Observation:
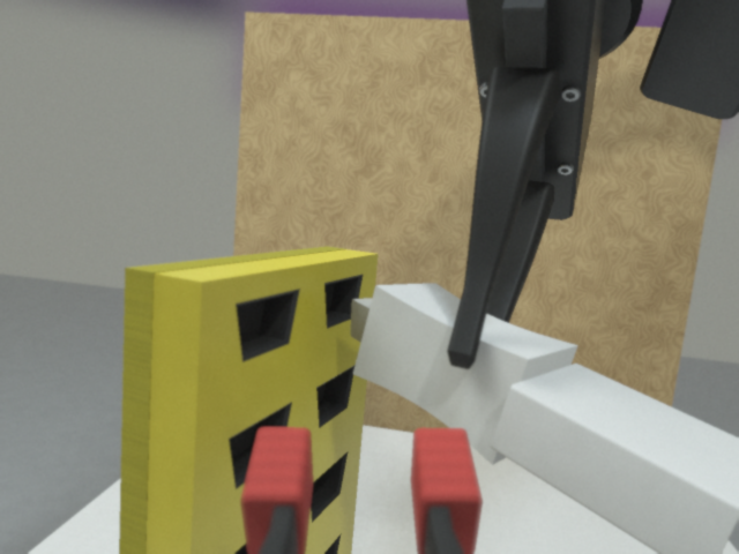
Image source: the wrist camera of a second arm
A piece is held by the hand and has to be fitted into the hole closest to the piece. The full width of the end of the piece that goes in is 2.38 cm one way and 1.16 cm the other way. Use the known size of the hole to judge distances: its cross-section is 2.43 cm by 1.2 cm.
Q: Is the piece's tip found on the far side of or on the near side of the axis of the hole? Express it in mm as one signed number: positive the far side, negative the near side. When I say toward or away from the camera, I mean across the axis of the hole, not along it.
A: 1

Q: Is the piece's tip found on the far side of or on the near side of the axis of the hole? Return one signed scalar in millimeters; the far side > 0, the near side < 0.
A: 1

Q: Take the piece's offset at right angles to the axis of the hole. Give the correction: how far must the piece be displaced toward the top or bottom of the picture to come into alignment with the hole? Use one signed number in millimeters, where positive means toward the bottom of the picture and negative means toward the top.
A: -3 mm

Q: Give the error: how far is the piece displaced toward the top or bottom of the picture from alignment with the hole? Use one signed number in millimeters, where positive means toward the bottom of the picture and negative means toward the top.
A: +3 mm

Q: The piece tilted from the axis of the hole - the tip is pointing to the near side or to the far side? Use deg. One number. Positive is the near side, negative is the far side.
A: -17

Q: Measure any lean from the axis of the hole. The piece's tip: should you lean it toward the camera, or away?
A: toward

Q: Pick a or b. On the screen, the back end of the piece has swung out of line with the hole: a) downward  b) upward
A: a

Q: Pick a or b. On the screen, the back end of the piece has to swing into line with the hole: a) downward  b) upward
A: b

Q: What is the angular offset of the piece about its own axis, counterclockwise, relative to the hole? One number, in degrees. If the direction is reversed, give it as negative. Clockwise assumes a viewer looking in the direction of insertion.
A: 0

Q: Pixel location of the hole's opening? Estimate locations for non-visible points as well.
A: (343, 300)

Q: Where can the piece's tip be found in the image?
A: (374, 314)

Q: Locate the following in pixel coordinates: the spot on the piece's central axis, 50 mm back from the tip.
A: (520, 393)

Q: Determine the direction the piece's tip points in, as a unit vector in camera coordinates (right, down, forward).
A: [-0.70, -0.33, 0.63]

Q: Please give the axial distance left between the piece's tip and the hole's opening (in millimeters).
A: 10 mm

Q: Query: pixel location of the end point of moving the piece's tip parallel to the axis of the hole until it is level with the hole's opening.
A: (343, 309)

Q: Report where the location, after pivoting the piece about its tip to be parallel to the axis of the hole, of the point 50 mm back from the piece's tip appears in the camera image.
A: (548, 345)
